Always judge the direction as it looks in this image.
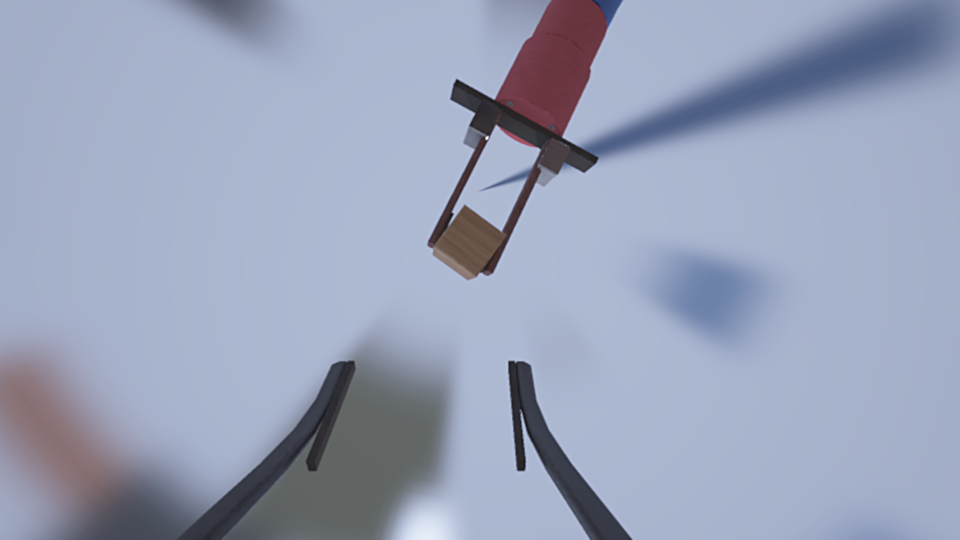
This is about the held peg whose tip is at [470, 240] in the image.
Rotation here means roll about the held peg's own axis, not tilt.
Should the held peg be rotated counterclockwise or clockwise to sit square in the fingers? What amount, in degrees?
9° counterclockwise

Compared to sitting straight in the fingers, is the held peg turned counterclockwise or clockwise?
Clockwise
